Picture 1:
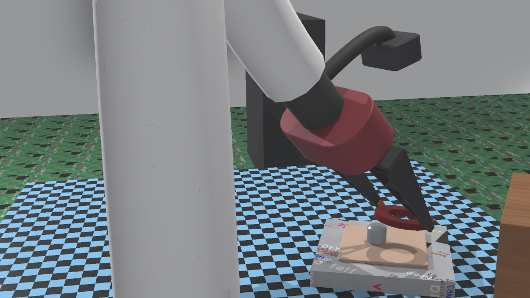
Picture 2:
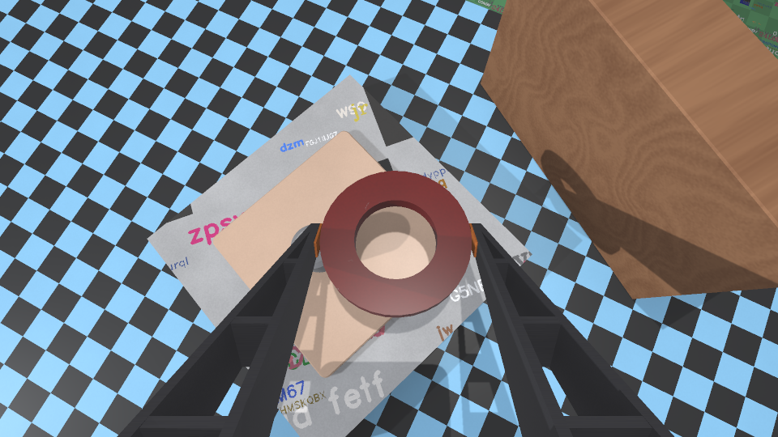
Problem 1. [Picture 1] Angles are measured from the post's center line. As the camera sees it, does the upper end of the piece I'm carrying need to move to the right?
No
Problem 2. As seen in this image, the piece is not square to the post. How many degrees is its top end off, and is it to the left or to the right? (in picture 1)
6 degrees, to the right
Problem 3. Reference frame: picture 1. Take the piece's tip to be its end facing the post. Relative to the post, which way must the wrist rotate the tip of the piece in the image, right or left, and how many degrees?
Right, 6 degrees
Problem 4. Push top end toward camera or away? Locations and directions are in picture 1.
toward
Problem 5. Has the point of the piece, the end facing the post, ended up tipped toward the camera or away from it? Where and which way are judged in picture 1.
Toward the camera
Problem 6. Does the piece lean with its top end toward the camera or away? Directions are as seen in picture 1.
away
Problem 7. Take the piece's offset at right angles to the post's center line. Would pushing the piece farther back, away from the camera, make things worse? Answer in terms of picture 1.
No
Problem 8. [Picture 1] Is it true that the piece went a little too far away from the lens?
No
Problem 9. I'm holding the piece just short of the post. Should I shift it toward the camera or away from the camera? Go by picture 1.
I should shift it away from the camera.
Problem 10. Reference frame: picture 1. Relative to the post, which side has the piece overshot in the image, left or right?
Right
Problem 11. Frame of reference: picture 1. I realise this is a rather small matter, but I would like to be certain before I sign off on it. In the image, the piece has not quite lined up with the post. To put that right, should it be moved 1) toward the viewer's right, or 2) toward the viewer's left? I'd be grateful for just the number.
2
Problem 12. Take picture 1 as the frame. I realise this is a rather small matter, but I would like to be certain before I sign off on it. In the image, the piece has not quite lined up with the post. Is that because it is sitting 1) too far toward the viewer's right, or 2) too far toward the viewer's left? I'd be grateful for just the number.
1
